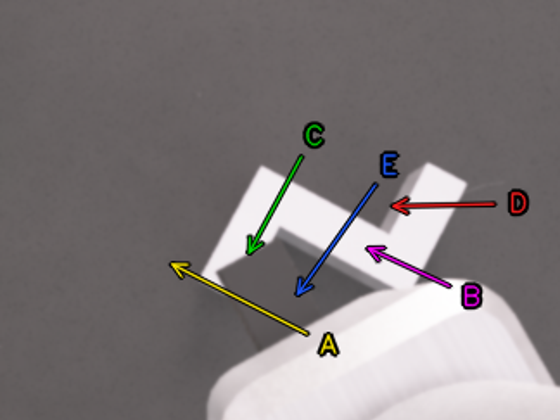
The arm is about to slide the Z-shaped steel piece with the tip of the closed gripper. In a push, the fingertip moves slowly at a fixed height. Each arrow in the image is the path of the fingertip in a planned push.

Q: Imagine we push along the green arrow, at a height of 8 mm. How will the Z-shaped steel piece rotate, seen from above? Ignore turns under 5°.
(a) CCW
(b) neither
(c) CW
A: a
